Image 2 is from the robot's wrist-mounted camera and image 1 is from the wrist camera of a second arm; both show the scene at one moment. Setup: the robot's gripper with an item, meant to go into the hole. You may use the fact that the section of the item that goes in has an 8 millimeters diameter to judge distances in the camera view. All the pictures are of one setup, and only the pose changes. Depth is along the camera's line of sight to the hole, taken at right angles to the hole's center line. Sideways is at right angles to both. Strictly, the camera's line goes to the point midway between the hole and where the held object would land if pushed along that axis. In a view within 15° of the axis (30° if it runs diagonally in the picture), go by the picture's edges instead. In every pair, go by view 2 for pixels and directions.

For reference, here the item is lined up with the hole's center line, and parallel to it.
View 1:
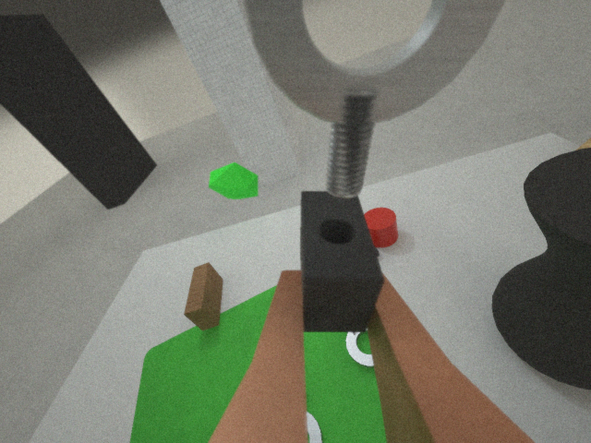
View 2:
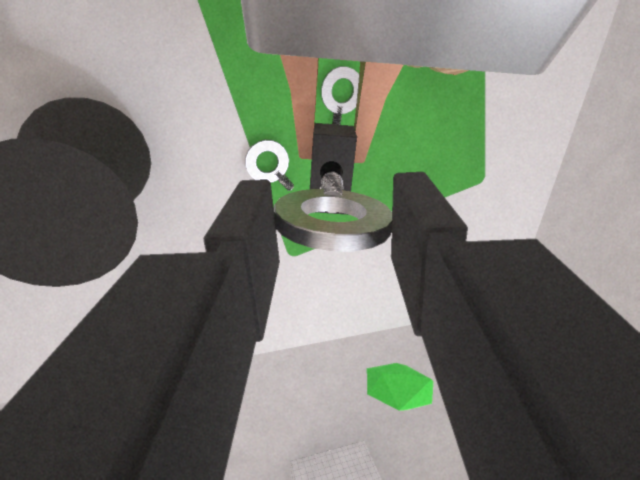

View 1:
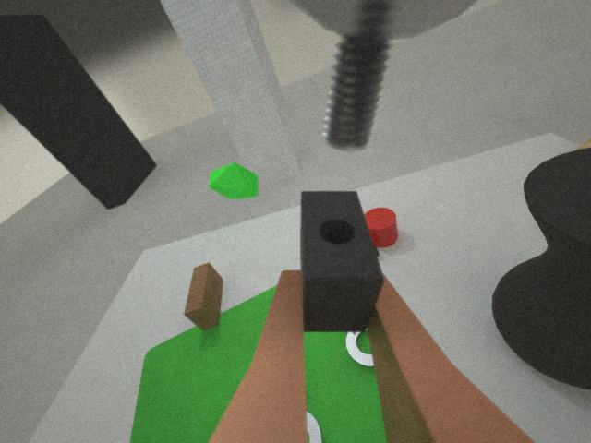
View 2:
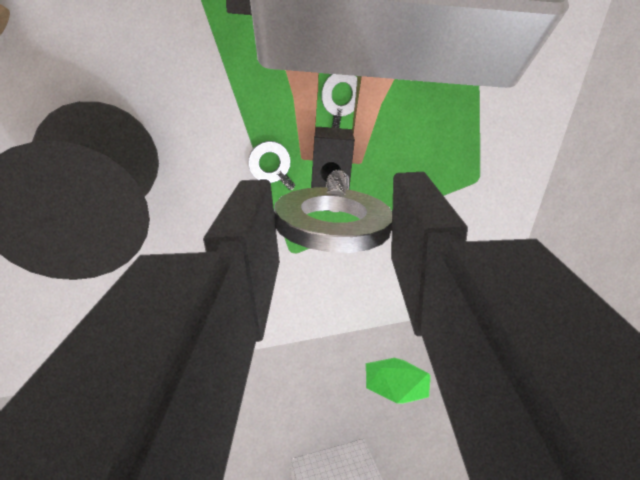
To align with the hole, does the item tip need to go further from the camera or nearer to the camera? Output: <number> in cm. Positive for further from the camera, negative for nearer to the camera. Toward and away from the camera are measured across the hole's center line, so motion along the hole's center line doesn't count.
0.4
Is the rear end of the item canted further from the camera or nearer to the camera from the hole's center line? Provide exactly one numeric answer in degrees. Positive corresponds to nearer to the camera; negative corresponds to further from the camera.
-1
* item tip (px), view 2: [338, 180]
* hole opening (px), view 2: [331, 172]
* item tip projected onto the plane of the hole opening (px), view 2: [336, 161]

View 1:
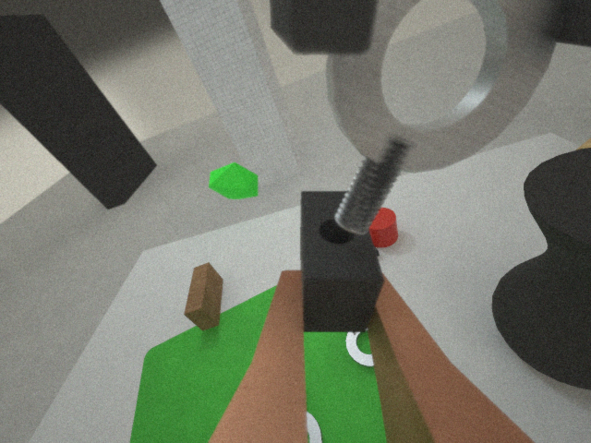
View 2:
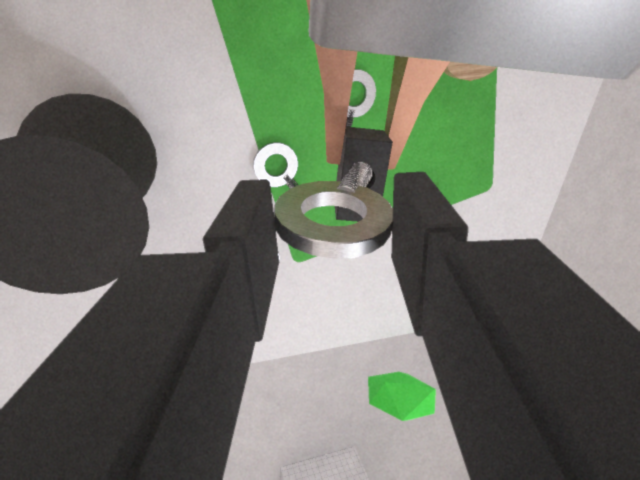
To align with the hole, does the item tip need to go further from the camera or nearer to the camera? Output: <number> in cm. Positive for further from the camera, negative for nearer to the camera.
0.5
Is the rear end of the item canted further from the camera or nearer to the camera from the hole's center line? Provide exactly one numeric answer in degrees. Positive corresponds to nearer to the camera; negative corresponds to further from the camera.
-1
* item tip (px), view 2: [361, 171]
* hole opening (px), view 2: [363, 178]
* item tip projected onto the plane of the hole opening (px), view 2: [360, 167]
